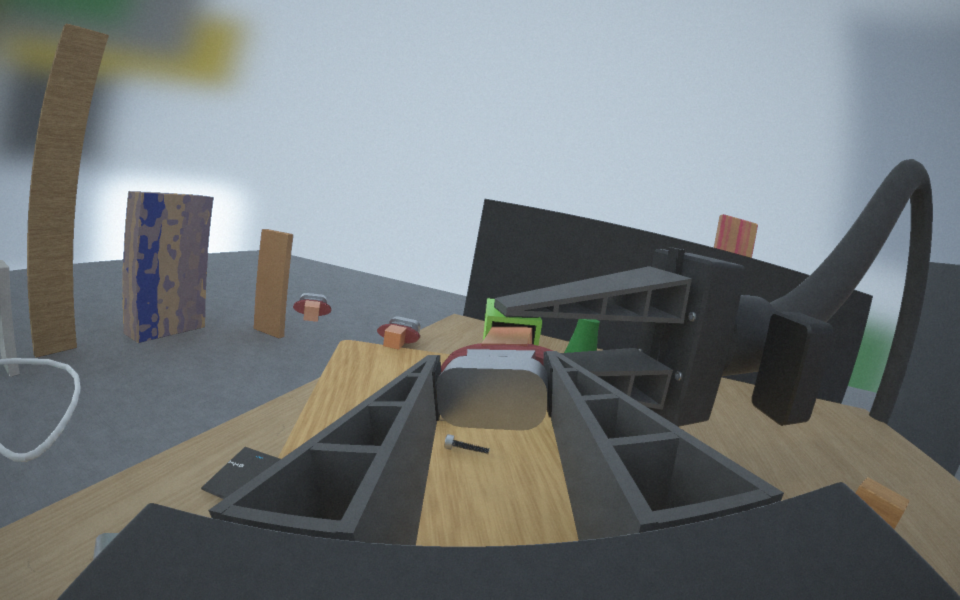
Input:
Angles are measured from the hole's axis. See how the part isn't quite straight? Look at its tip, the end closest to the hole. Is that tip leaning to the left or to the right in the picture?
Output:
Right
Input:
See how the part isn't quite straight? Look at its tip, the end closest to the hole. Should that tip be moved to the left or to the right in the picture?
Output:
Left
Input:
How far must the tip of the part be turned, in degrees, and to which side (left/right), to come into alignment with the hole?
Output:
9 degrees, left
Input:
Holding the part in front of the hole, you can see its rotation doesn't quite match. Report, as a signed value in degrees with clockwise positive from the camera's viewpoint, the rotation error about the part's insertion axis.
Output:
-8 degrees
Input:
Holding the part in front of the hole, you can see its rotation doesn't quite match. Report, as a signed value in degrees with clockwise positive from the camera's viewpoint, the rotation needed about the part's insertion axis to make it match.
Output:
+8 degrees
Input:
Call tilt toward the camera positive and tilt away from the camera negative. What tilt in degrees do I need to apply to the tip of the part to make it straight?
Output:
+4°
